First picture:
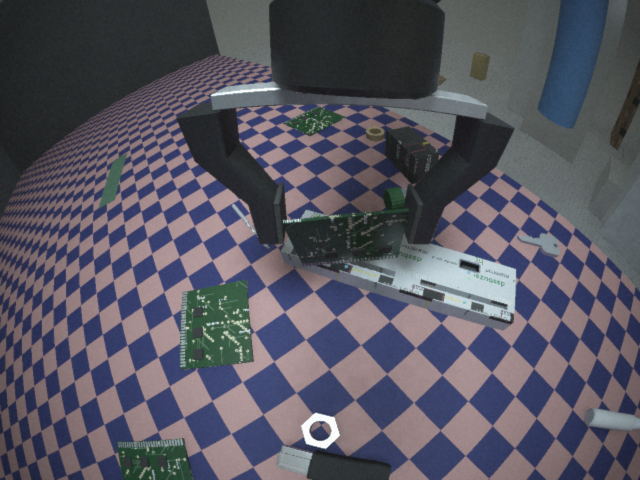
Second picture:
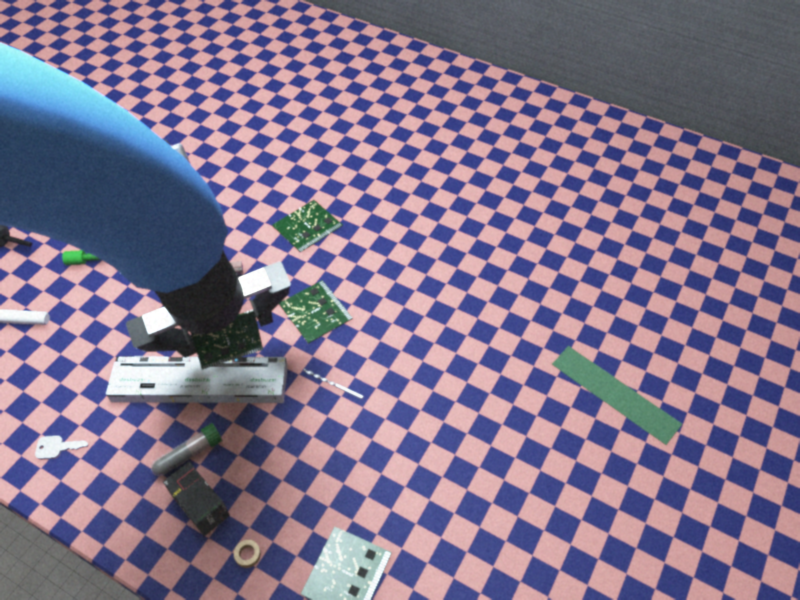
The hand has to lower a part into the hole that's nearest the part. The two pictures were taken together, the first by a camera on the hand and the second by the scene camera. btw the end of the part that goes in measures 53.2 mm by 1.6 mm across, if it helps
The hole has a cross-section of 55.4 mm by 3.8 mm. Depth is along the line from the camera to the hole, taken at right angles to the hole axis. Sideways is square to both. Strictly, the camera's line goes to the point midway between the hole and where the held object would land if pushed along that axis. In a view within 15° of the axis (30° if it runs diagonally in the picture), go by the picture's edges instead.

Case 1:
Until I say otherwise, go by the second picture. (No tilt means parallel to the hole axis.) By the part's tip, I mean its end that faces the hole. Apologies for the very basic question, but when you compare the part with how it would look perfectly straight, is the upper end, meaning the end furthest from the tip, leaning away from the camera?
Yes
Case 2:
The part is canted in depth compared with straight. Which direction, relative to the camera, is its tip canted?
Toward the camera
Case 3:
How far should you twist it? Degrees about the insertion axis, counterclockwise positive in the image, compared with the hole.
-24.5
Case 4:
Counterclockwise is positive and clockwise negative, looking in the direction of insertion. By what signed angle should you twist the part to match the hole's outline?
-24.5°
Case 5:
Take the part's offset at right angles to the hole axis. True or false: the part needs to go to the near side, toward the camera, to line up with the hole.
True
